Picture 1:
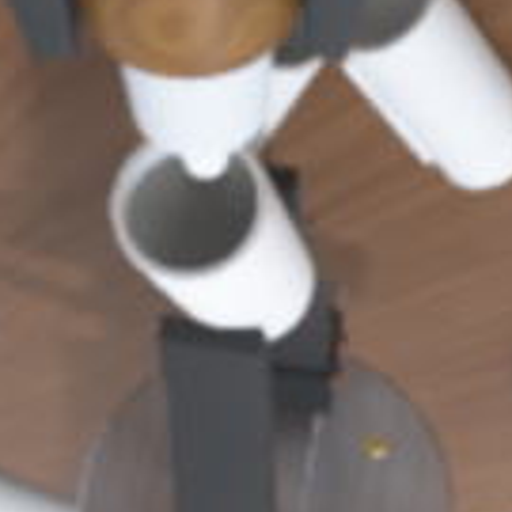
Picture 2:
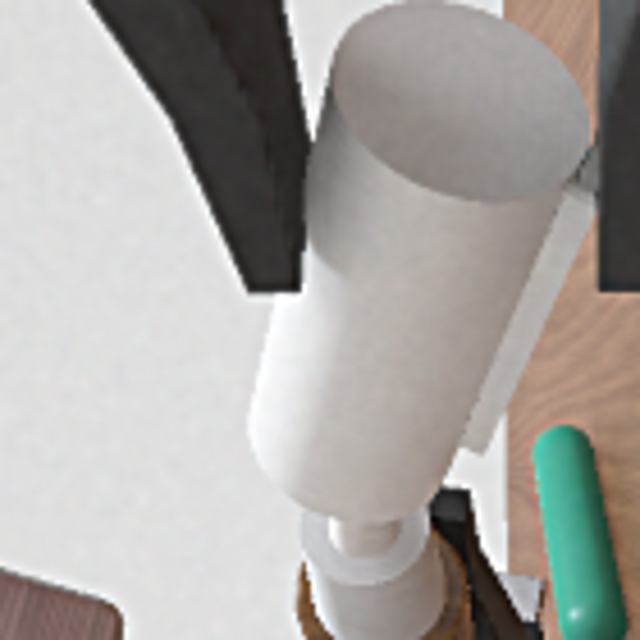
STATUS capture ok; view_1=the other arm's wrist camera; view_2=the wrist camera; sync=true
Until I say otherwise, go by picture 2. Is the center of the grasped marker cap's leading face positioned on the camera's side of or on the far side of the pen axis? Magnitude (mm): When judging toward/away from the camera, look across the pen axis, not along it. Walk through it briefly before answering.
Picture 2: leading end at [351, 438], pen at [352, 476]
Picture 1: leading end at [189, 203], pen at [205, 158]
Let g be the gap along the axis, d the offset away from picture 2's camera, and s the offset to the right in picture 2
s ≈ 0.7 mm
In picture 2 it looks 3.4 mm out along the axis: 0.5 g + 0.87 d = 3.4
In picture 1 it looks -2.3 mm across the axis (right is positive): 0.87 d + 0.49 s = -2.3
Solving: g = 12.1 mm, d = -3.0 mm
So: Camera's side, 3.0 mm

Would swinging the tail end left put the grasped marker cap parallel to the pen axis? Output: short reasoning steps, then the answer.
Leading end at [351, 438]
30 mm back along its center line: [425, 213]
If it were straight, that would be at [303, 232]
The difference has a component of 124.0 px right
At about 13.14 px/mm, that's 124.0 / 13.14 = 9.4 mm
Its tail end leans asin(9.4 / 30) = 18° that way, so its leading end points left
So: Yes

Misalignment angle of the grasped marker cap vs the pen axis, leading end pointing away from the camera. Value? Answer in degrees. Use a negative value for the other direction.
-1
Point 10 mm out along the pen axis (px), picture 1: [209, 207]
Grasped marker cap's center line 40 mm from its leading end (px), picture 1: [247, 276]
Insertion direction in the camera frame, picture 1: [0.00, -0.38, -0.92]
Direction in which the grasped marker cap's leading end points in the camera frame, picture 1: [-0.15, -0.10, -0.98]
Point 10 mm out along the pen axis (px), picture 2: [339, 424]
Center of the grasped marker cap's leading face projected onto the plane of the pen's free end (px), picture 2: [366, 501]
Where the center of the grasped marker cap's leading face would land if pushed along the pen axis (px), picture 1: [183, 143]
